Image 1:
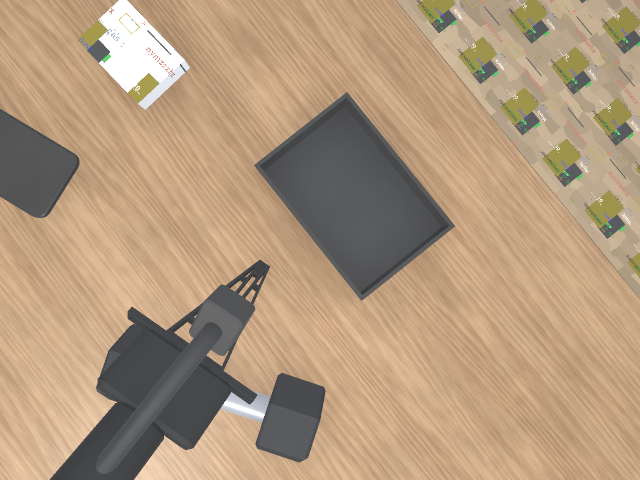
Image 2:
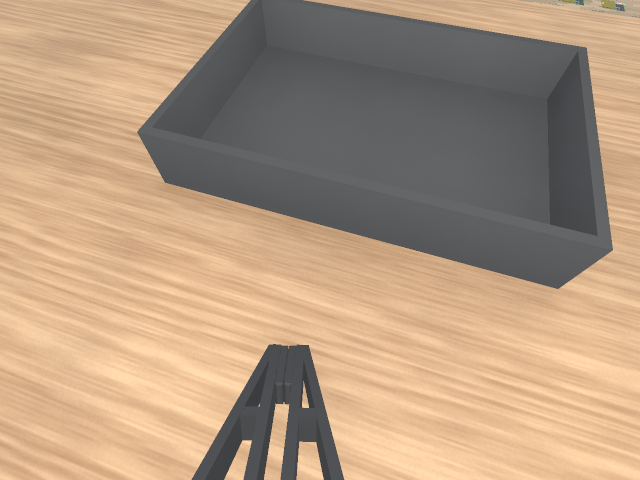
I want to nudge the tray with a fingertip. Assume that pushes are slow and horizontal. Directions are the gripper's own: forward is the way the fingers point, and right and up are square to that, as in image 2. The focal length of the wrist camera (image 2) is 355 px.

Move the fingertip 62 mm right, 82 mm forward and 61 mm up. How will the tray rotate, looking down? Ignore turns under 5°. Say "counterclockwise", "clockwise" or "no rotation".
counterclockwise

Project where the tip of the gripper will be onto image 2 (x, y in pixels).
[434, 137]

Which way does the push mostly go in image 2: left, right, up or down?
up

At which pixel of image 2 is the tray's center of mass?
[378, 123]
